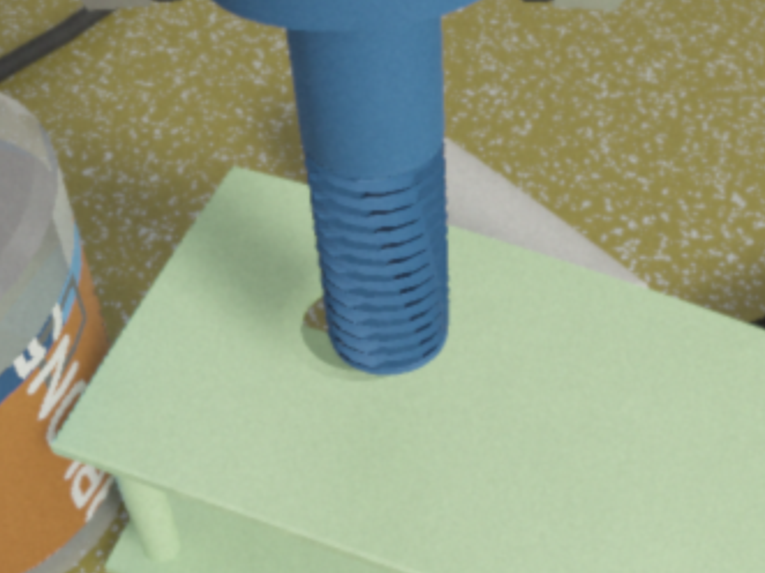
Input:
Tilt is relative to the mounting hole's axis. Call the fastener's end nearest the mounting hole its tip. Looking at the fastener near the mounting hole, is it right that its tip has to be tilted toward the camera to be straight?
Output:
No
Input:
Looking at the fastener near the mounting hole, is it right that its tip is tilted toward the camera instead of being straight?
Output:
Yes
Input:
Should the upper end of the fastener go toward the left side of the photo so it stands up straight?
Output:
No
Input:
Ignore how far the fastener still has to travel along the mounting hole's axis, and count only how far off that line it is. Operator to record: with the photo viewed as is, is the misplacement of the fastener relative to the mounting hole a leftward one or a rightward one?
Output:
Rightward
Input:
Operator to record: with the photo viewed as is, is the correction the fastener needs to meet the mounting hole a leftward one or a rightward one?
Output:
Leftward
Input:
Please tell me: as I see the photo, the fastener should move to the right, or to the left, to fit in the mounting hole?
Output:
To the left
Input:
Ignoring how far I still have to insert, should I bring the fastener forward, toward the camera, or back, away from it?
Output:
I should bring it back.
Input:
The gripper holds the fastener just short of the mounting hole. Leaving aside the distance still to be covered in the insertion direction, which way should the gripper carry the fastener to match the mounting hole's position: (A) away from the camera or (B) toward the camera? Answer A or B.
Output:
A
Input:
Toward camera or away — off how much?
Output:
10 mm toward the camera.
